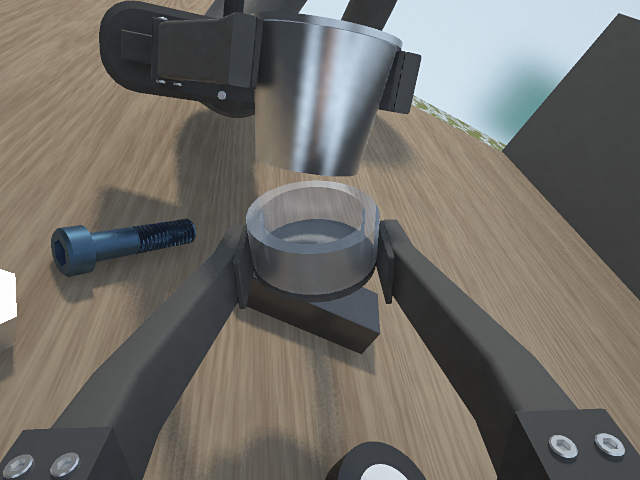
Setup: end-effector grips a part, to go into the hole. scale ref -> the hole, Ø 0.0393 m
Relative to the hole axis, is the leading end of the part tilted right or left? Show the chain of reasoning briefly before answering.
Leading end at (307, 164)
30 mm back along its center line: (320, 76)
If it were straight, that would be at (302, 78)
The difference has a component of 17.9 px right
At about 3.06 px/mm, that's 17.9 / 3.06 = 5.8 mm
Its back end leans asin(5.8 / 30) = 11° that way, so its leading end points left
=> left
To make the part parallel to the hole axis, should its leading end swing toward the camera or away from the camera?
away
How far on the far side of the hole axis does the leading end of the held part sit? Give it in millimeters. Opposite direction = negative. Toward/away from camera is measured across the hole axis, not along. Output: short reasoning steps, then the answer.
Leading end at (307, 164), hole at (312, 212)
Gap along the axis ≈ 17.6 mm
Pushed straight in, it lands at (309, 205)
Its miss has a component of 6.9 px away from the camera
Scale that way ≈ 1.41 px/mm
Offset = 6.9 / 1.41 = 4.9 mm
=> 4.9
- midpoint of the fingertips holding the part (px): (331, 68)
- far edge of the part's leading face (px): (304, 156)
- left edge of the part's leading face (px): (255, 156)
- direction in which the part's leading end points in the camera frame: [-0.16, 0.93, 0.32]
